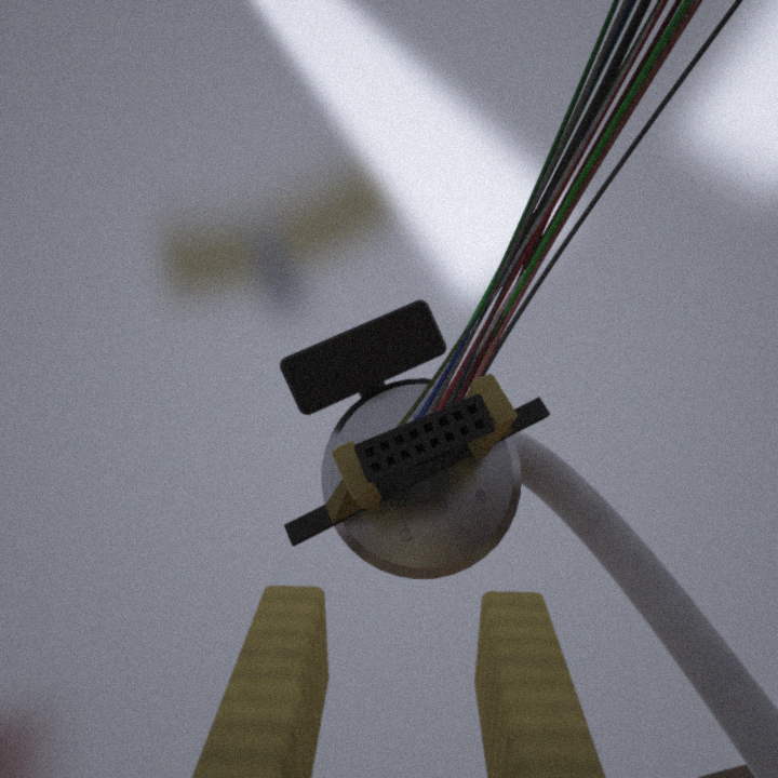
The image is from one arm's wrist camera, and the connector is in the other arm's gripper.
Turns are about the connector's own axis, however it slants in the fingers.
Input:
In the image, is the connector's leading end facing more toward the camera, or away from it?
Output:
Toward
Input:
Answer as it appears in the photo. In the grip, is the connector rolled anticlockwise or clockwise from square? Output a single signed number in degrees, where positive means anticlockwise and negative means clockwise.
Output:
-4
